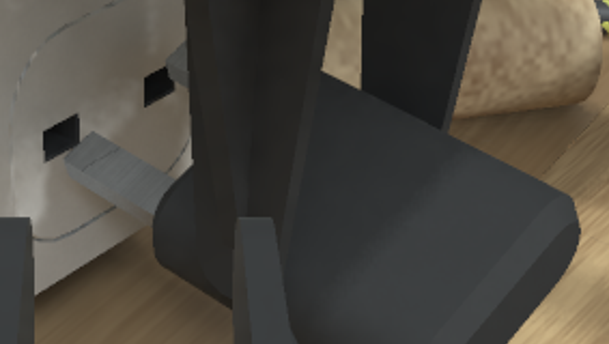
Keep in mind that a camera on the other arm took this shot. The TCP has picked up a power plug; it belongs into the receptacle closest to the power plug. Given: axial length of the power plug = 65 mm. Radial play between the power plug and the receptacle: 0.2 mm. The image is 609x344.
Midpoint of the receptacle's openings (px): (112, 110)
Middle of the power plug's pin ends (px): (129, 102)
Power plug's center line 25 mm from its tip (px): (261, 177)
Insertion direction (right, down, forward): [-0.76, -0.33, 0.56]
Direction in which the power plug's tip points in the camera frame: [-0.72, -0.43, 0.54]
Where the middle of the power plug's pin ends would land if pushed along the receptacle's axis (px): (111, 95)
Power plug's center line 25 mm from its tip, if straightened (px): (268, 157)
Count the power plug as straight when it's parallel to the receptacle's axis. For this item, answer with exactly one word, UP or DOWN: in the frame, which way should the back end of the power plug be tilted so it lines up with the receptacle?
UP
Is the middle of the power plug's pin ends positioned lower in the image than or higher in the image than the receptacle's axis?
Higher
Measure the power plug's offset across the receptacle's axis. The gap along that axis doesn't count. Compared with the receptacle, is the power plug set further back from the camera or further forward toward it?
Further forward
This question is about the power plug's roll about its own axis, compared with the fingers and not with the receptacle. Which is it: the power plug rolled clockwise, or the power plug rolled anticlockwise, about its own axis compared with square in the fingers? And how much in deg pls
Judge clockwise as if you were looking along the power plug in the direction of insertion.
23° anticlockwise
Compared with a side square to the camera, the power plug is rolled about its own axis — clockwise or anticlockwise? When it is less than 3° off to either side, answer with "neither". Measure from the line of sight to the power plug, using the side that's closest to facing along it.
Clockwise
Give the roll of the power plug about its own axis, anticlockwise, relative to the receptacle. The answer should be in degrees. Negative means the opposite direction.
+23
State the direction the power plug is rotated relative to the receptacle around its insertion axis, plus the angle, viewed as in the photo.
counterclockwise, 23°
